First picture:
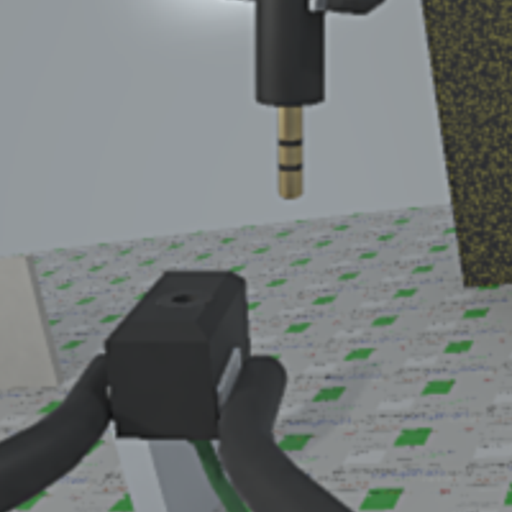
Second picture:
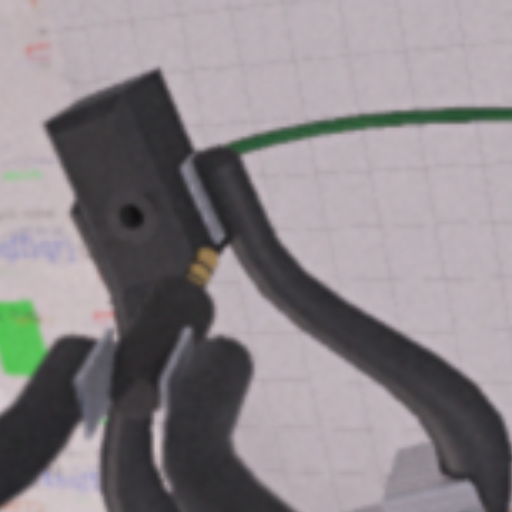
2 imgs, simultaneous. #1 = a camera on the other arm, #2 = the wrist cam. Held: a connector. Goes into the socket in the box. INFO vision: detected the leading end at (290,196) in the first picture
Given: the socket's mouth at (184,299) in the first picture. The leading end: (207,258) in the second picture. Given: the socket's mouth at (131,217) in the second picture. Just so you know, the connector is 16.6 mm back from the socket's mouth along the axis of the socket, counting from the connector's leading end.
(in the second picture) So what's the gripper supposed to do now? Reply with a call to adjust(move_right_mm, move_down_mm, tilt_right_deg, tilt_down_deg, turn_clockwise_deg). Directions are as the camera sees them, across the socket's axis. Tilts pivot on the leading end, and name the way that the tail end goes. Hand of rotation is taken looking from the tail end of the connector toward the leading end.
adjust(-18.7, 1.1, -5, -5, 0)
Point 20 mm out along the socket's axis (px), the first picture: (175,168)
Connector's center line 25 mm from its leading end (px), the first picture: (290,19)
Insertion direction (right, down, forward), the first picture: [0.00, 0.96, 0.27]
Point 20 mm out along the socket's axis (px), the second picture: (77,265)
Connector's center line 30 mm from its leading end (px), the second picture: (146,373)
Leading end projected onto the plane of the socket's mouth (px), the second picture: (244,217)
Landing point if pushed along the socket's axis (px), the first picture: (296,309)
